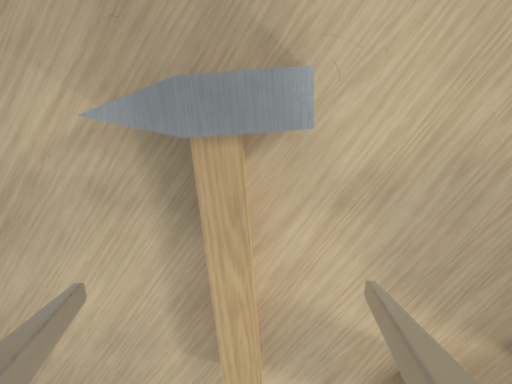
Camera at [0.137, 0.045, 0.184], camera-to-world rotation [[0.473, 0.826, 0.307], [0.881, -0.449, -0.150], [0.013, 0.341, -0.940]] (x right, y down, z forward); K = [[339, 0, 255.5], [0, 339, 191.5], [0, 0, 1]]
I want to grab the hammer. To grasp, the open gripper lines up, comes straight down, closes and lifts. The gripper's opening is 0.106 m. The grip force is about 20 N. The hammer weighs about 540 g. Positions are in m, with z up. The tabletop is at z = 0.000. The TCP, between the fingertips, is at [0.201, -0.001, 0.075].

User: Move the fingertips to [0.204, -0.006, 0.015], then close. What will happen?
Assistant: It swings in the fingers, since they grip too far from its center of mass.

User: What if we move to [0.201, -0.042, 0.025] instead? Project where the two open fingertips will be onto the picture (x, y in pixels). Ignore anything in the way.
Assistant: [66, 264] and [264, 262]

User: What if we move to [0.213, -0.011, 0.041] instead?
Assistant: [117, 273] and [334, 271]

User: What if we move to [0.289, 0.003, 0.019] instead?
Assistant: [223, 336] and [396, 334]

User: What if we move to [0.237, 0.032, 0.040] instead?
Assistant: [218, 273] and [431, 272]
